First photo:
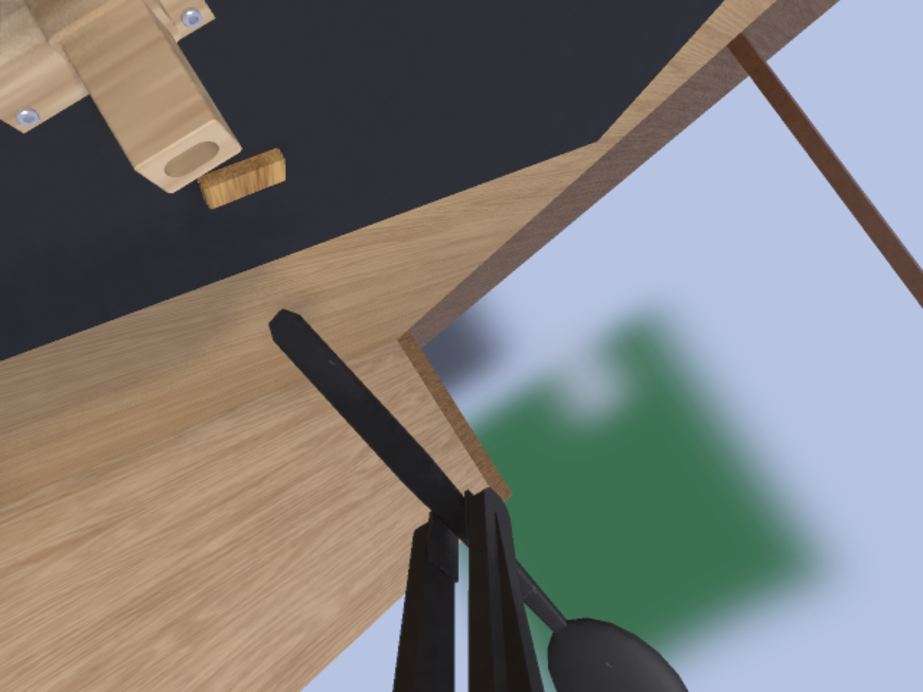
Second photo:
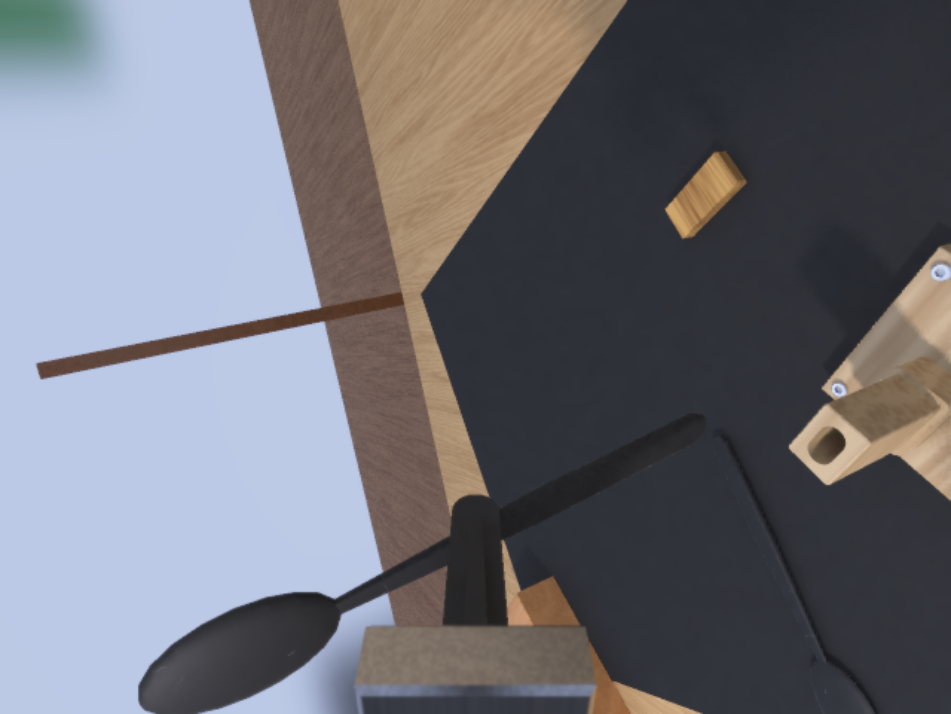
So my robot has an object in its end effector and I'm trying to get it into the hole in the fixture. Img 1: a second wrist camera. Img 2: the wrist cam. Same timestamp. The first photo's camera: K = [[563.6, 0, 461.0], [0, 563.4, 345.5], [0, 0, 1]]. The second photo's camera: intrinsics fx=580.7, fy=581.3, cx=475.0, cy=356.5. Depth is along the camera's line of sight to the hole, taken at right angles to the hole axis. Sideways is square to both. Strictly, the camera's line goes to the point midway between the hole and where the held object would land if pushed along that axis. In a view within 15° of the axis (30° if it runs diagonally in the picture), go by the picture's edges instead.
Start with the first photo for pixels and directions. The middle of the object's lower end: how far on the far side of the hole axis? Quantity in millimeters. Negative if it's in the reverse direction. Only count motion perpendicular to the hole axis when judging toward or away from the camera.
18.6
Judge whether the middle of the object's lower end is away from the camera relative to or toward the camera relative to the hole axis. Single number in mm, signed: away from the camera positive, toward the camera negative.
18.6
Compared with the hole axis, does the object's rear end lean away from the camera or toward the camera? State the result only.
Toward
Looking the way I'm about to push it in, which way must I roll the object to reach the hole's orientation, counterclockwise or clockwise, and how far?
Clockwise, 17°.
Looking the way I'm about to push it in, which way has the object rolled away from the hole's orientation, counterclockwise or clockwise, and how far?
Counterclockwise, 17°.
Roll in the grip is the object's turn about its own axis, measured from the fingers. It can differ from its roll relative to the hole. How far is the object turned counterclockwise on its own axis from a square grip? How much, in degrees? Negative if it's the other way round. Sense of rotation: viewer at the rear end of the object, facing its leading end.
-1
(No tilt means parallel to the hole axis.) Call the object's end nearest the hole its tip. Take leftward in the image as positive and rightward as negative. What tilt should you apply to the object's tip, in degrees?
-11°
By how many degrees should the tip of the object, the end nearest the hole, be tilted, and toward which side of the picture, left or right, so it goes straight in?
11° to the right
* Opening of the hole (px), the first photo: [191, 159]
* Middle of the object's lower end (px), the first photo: [276, 316]
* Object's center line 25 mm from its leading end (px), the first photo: [341, 387]
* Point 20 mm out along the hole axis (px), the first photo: [234, 229]
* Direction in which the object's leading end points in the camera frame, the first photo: [-0.69, -0.72, 0.09]
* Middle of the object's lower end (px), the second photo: [701, 423]
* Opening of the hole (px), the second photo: [826, 445]
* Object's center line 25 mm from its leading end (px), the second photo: [627, 460]
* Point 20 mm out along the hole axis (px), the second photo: [781, 466]
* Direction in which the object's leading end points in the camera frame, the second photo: [0.89, -0.36, 0.28]
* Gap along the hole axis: 37.2 mm
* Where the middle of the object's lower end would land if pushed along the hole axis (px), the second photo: [789, 389]
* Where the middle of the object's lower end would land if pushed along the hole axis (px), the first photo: [205, 200]
